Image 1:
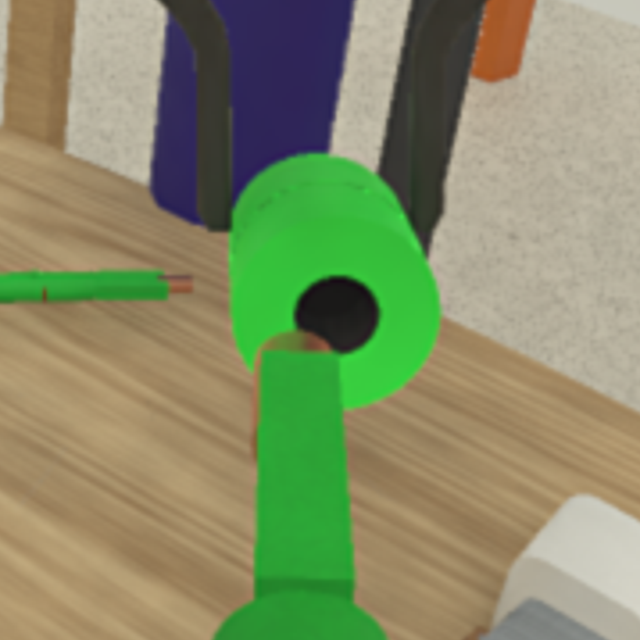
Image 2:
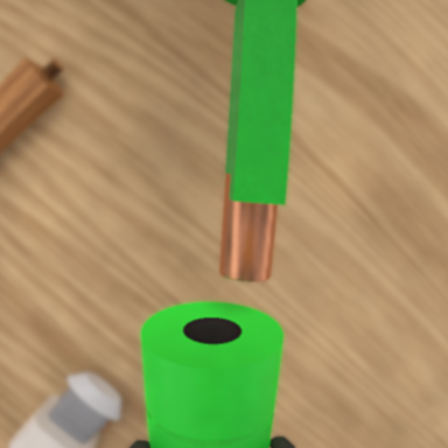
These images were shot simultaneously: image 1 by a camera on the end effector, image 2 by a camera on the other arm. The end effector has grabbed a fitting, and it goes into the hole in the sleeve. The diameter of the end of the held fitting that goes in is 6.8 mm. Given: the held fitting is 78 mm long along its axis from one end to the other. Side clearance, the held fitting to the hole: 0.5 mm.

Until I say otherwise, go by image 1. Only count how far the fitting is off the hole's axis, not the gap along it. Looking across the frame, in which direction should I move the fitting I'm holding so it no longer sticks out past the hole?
To the right.
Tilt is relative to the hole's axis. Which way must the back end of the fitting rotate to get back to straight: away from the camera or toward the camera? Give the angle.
Toward the camera, 5°
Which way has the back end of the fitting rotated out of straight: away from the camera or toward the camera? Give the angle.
Away from the camera, 5°
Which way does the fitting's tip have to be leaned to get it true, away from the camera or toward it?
Away
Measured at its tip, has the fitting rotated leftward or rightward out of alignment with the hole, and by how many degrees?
Rightward, 4°
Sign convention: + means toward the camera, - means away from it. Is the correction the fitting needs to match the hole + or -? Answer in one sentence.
The correction is +.
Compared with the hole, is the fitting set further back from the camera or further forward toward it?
Further back
